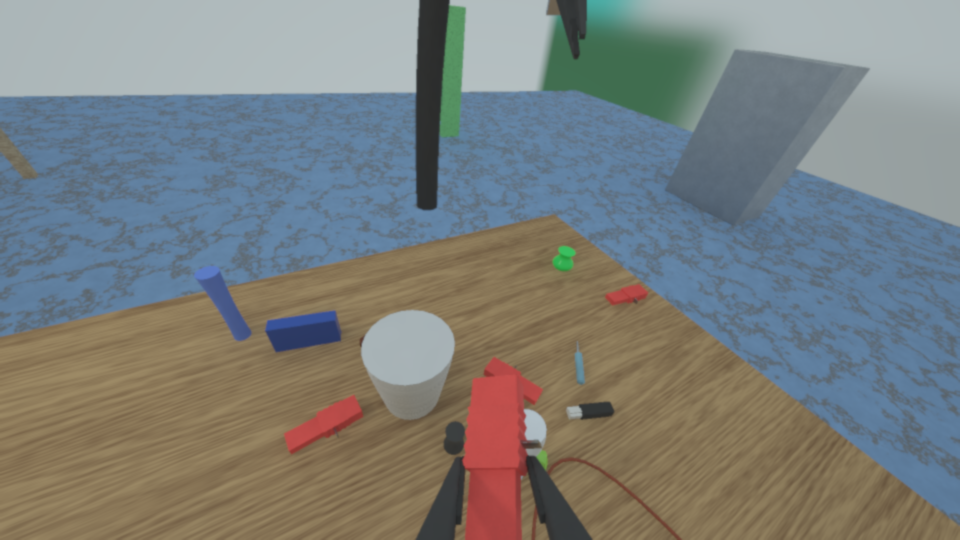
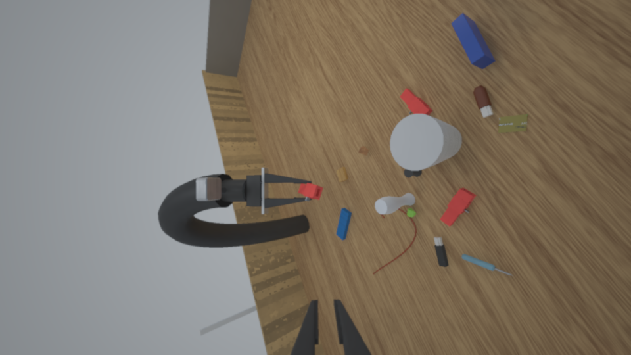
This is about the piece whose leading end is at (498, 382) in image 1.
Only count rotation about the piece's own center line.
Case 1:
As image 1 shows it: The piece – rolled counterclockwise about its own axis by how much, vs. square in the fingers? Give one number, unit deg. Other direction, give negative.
+18.8
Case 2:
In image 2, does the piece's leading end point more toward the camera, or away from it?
Toward
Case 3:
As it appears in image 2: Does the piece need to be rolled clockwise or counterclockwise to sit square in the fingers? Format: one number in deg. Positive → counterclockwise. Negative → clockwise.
+18.8
